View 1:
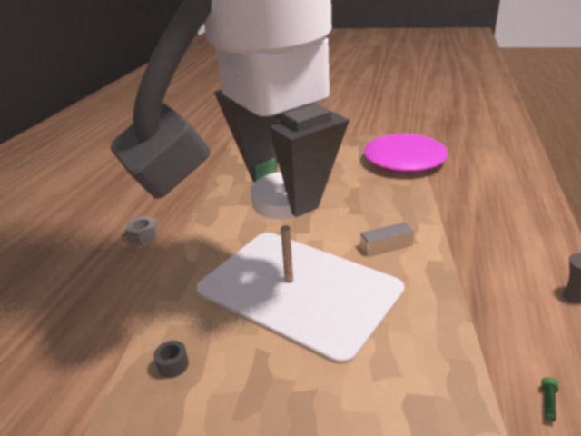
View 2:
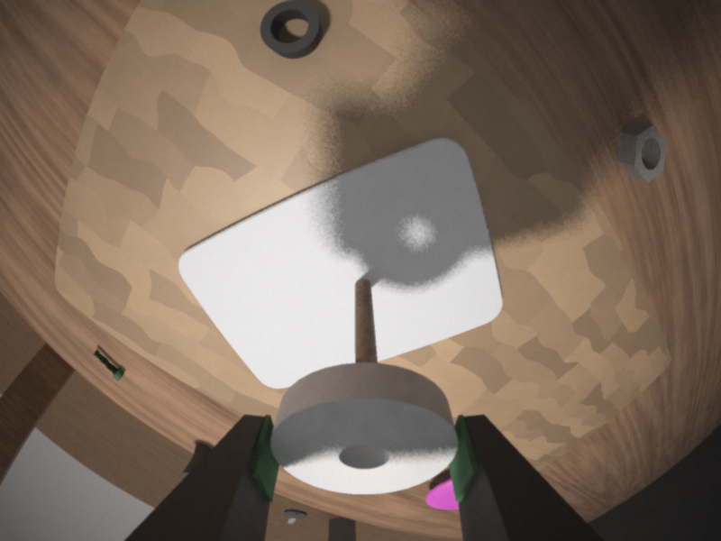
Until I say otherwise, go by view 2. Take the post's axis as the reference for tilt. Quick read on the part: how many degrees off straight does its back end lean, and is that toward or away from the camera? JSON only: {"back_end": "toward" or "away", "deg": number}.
{"back_end": "toward", "deg": 2}
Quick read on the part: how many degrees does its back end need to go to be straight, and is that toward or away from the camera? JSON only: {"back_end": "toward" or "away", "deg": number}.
{"back_end": "away", "deg": 2}
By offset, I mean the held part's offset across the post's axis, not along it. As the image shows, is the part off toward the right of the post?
No
